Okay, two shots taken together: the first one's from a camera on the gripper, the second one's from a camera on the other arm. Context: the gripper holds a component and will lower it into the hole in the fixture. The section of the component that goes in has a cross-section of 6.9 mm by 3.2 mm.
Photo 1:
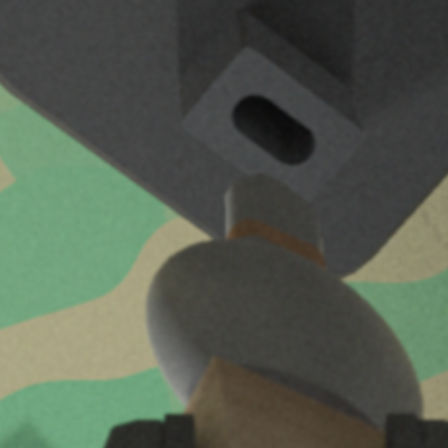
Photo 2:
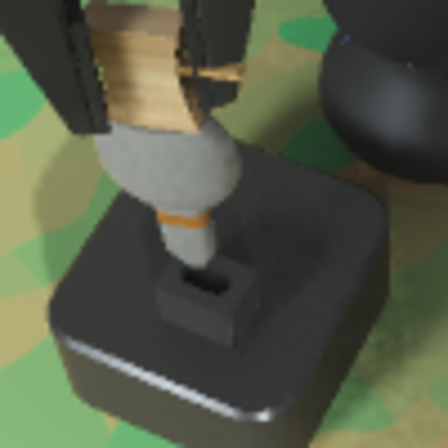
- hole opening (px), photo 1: (273, 130)
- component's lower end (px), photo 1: (270, 185)
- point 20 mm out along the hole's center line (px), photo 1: (298, 251)
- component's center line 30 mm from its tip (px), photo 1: (288, 405)
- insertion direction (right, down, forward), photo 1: [-0.02, -0.27, 0.96]
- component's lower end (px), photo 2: (196, 262)
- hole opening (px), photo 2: (205, 278)
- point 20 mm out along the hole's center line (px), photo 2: (190, 195)
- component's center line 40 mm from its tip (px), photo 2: (145, 70)
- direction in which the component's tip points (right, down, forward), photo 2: [0.06, 0.48, 0.87]
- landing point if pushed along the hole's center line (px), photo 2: (201, 288)
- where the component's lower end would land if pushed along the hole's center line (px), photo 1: (262, 147)

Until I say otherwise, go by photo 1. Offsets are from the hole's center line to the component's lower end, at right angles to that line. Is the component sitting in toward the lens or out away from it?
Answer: out

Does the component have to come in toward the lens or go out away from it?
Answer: in

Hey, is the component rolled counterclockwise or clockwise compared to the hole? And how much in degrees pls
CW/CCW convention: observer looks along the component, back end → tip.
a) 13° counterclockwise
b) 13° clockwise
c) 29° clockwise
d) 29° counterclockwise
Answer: a

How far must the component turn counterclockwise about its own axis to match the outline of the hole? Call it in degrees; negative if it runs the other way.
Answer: -13

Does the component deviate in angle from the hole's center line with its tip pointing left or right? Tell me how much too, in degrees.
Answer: right, 2°

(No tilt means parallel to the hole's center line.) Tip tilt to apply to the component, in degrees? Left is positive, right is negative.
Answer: +2°

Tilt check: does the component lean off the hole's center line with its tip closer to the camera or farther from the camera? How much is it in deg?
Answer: farther, 1°

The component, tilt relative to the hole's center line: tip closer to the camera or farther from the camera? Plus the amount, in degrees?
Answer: farther, 1°

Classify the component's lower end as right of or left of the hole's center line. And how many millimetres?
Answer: left, 1.1 mm

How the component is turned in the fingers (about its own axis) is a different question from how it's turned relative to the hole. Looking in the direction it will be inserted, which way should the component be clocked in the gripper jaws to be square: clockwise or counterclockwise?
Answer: Counterclockwise

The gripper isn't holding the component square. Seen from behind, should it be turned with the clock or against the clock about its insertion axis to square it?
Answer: It should be turned against the clock.

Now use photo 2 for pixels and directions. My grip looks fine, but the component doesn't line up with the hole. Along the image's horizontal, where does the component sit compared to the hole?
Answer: To the left of it.

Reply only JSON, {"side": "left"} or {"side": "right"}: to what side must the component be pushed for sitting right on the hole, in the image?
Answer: {"side": "right"}
